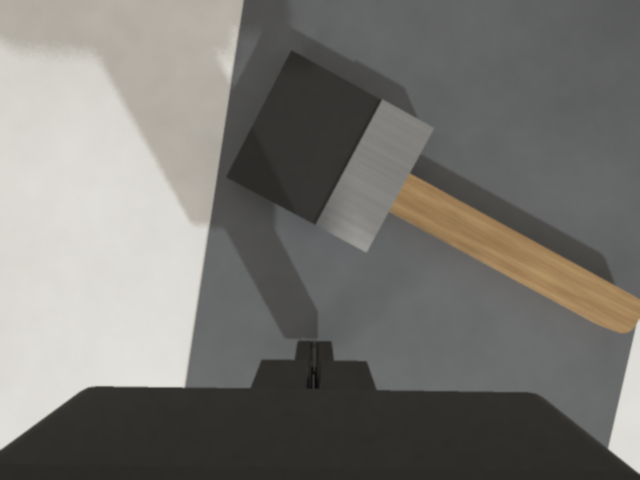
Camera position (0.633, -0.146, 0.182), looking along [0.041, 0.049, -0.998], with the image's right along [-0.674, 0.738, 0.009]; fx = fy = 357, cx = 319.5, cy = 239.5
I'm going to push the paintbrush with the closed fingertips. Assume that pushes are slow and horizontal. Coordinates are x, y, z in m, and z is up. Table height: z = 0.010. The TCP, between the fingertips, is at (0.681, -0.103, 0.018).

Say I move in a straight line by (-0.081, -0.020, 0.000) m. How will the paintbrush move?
It slides along with almost no turn.
